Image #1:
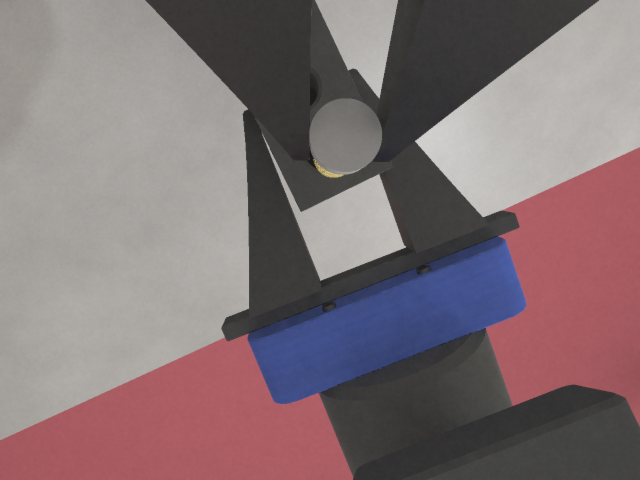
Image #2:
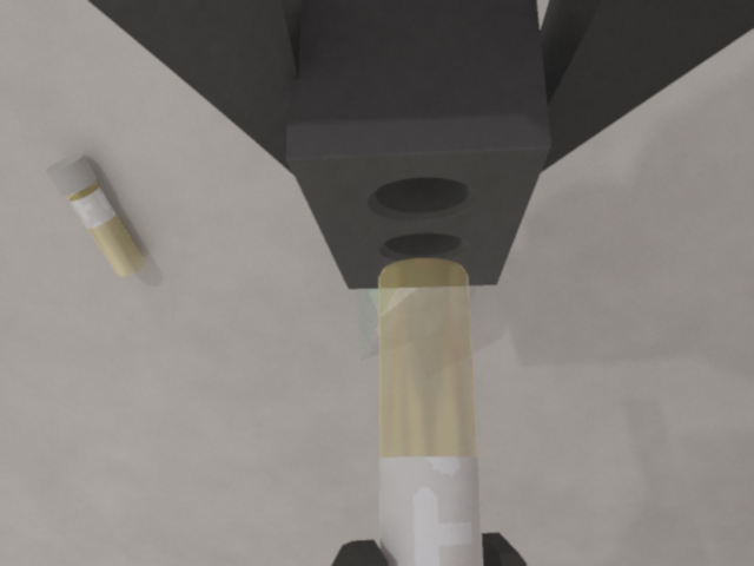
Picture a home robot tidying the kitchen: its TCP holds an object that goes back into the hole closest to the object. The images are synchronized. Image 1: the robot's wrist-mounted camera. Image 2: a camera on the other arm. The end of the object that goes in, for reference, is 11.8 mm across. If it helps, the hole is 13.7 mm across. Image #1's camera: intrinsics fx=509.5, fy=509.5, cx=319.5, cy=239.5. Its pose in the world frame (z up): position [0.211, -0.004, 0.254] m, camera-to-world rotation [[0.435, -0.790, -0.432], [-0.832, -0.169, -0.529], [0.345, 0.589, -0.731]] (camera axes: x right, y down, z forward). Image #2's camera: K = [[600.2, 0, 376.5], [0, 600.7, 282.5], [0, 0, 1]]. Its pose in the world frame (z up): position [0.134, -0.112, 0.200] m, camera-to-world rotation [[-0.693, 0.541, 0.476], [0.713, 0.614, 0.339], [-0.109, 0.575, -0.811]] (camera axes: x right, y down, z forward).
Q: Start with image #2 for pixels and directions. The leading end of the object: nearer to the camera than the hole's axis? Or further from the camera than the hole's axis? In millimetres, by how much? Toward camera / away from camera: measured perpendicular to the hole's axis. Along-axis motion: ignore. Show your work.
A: Tip at [422, 270], hole at [422, 202]
Gap along the axis ≈ 11.8 mm
Pushed straight in, it lands at [420, 189]
Its miss has a component of 12.6 px nearer to the camera
Scale that way ≈ 2.95 px/mm
Offset = 12.6 / 2.95 = 4.3 mm
Answer: 4.3 mm nearer

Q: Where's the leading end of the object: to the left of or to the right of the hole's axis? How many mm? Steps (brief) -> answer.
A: Tip at [422, 270], hole at [422, 202]
Gap along the axis ≈ 11.8 mm
Pushed straight in, it lands at [420, 189]
Its miss has a component of 1.3 px to the left
Scale that way ≈ 7.05 px/mm
Offset = 1.3 / 7.05 = 0.2 mm
Answer: 0.2 mm left
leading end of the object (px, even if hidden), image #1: [333, 157]
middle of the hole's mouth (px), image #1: [325, 148]
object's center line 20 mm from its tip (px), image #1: [337, 150]
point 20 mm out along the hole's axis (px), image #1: [327, 140]
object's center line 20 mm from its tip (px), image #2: [427, 425]
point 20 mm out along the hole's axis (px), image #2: [426, 337]
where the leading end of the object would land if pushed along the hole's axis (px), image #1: [332, 160]
